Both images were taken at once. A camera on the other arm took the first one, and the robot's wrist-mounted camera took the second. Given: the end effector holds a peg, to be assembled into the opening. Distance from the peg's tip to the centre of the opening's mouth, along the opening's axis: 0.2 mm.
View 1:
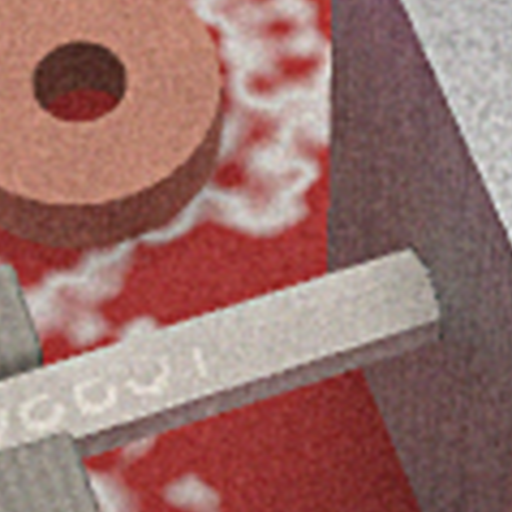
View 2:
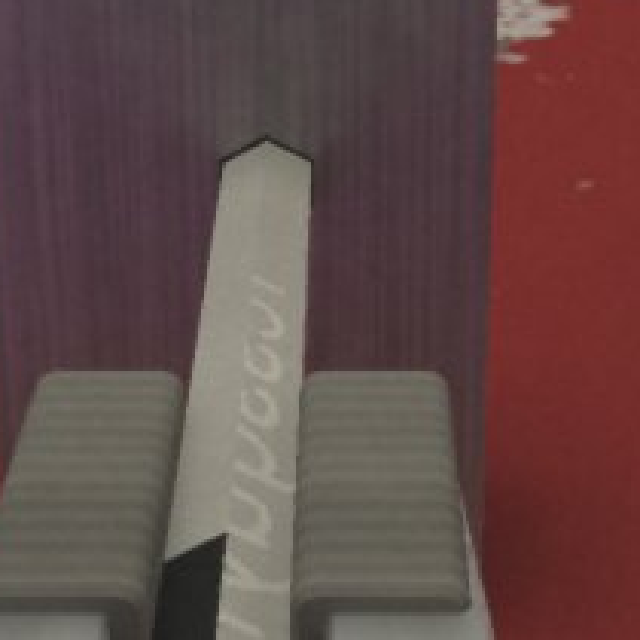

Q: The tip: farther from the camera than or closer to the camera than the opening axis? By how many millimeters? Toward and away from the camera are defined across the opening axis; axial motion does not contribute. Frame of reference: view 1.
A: 0 mm
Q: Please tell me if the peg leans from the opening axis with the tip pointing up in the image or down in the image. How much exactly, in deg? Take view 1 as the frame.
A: 0 degrees
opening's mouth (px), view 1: (426, 292)
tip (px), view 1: (425, 294)
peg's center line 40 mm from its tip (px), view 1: (19, 427)
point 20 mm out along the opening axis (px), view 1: (226, 358)
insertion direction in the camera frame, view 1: [0.93, -0.29, 0.22]
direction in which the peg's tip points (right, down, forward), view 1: [0.93, -0.29, 0.21]
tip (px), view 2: (267, 186)
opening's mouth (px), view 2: (266, 184)
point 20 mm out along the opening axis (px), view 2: (255, 306)
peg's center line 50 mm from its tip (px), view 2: (230, 581)
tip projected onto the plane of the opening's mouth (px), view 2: (268, 185)
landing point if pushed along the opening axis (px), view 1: (426, 293)
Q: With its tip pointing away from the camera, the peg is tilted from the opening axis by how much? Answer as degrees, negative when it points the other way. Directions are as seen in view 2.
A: 0
